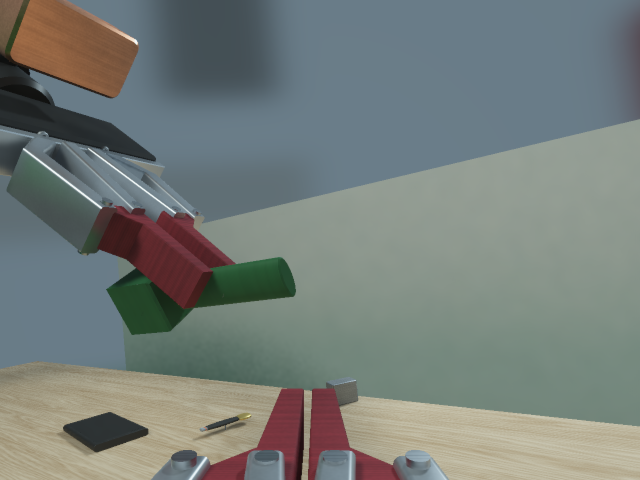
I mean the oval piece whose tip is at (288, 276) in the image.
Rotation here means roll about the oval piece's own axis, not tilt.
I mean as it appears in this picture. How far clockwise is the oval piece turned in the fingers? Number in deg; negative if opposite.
-27
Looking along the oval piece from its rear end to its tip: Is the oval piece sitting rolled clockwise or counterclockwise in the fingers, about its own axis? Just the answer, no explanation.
Clockwise
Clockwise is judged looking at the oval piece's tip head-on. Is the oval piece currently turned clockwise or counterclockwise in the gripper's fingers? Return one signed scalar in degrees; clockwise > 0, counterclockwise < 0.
-27
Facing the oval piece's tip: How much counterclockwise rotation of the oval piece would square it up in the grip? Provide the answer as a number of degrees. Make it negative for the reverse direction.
-27
